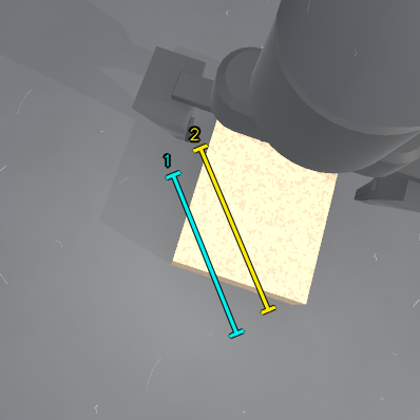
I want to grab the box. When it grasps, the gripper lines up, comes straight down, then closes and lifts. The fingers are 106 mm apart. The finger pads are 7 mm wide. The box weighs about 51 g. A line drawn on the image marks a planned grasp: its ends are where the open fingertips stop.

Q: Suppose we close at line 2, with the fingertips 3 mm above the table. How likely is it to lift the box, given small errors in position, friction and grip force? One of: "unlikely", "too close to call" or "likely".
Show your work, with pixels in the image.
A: Open fingertips: [200, 148] and [268, 310]
Way in: a finger hits the box at [214, 128].
Answer: unlikely
